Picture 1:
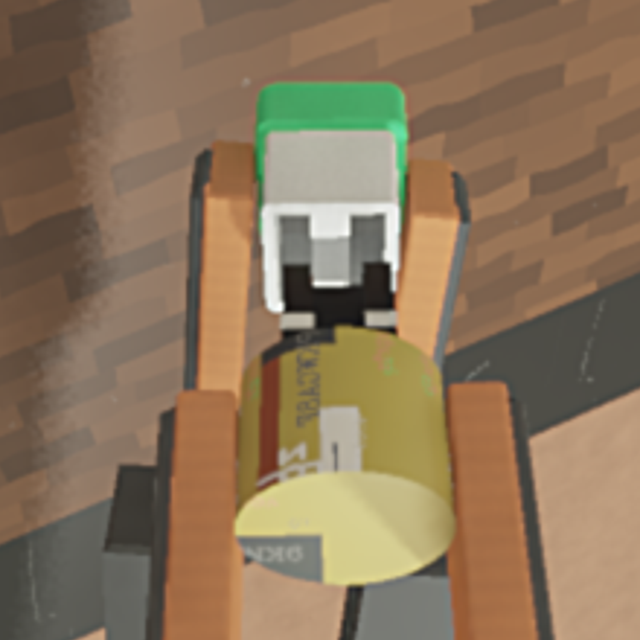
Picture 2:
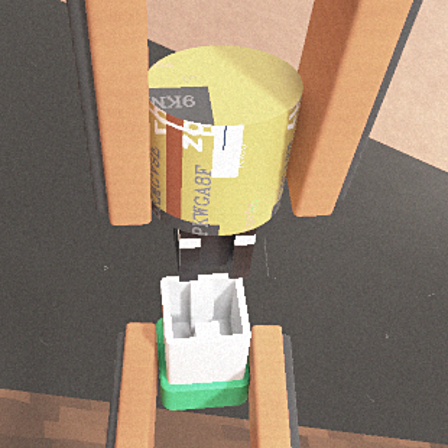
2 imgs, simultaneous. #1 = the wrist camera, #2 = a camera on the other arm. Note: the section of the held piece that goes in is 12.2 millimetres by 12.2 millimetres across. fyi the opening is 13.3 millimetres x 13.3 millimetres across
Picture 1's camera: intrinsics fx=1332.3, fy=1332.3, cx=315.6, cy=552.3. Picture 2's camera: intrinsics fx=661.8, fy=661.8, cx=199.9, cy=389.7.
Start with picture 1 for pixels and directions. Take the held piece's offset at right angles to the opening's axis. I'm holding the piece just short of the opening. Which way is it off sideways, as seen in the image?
Right.

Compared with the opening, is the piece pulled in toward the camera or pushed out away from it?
Pulled in

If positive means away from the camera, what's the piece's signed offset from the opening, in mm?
-3 mm
